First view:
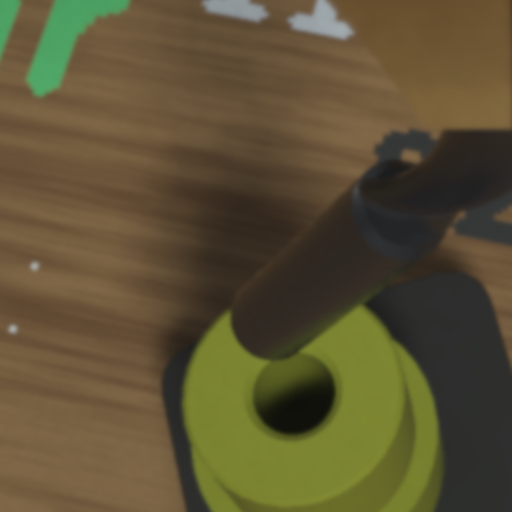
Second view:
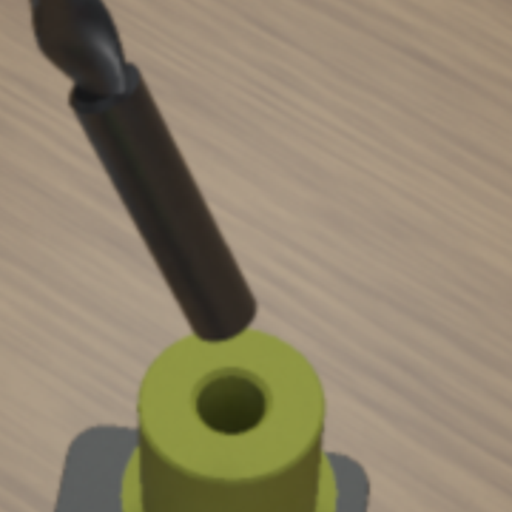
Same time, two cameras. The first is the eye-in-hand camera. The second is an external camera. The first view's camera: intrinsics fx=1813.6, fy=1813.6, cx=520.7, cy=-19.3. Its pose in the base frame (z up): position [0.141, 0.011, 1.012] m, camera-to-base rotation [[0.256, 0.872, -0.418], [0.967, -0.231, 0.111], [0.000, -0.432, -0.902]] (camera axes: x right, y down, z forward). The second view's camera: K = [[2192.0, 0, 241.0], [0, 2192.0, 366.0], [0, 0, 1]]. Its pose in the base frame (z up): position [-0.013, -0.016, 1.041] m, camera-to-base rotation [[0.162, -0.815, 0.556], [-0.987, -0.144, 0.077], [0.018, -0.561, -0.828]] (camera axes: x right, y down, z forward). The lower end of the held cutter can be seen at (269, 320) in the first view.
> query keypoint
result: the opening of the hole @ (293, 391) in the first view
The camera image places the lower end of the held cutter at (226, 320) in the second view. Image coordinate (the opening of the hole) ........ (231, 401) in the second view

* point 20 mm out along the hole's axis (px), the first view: (262, 329)
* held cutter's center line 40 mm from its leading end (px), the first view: (467, 153)
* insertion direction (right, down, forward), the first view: [0.00, 0.43, 0.90]
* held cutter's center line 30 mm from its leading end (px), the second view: (98, 77)
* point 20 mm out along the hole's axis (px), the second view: (234, 280)
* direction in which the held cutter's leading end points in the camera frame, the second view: [0.35, 0.65, 0.67]
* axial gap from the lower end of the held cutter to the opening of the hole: 16.0 mm
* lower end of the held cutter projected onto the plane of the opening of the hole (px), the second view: (224, 415)
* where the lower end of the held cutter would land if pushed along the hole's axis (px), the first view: (293, 370)
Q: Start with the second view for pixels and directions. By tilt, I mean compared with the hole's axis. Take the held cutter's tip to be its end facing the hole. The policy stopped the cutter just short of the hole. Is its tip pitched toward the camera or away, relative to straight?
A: Its tip is pitched toward the camera.
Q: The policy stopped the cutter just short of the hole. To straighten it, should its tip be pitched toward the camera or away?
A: Its tip should be pitched away from the camera.
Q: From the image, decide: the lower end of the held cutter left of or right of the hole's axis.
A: left
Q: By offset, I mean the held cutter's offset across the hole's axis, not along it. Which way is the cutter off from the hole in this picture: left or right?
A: left
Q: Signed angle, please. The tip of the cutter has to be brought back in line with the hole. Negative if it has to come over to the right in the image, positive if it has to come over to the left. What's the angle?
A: 21.5°
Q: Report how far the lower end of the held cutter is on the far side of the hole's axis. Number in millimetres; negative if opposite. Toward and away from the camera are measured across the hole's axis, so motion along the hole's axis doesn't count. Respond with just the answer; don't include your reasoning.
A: -1.6
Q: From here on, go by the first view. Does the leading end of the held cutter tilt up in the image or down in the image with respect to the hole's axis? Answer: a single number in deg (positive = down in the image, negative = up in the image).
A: -0.1
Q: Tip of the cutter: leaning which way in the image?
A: Left
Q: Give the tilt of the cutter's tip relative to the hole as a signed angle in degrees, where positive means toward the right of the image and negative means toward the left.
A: -23.5°
